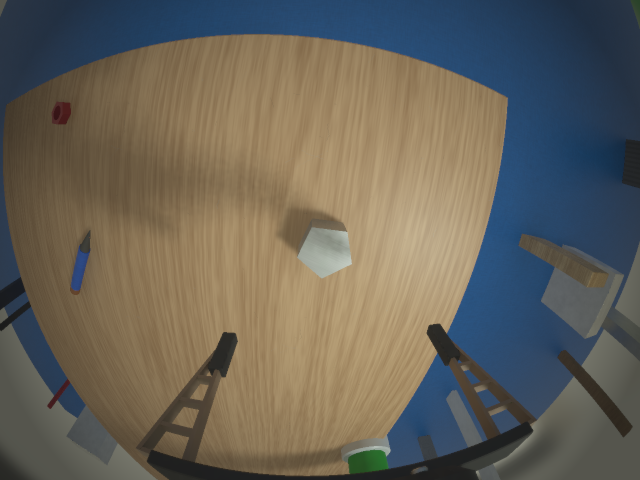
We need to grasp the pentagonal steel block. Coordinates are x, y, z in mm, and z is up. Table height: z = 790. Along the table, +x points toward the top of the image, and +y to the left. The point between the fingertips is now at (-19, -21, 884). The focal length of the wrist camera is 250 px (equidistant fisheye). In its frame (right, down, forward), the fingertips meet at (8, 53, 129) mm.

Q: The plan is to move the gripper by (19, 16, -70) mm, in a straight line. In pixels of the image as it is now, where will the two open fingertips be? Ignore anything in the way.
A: (236, 258) and (376, 255)

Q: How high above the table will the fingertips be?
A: 24 mm

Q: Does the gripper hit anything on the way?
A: No.

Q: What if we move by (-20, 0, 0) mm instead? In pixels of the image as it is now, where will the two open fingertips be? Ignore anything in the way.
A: (243, 361) and (419, 353)

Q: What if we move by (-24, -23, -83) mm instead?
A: (291, 296) and (410, 291)

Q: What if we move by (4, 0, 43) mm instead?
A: (213, 391) and (460, 376)

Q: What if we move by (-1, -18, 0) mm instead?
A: (268, 340) and (451, 327)

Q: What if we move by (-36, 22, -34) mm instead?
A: (229, 342) and (373, 340)

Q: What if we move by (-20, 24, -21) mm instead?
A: (217, 337) and (377, 336)

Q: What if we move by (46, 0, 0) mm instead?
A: (222, 262) and (443, 256)

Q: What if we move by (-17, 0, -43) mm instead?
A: (255, 316) and (401, 311)
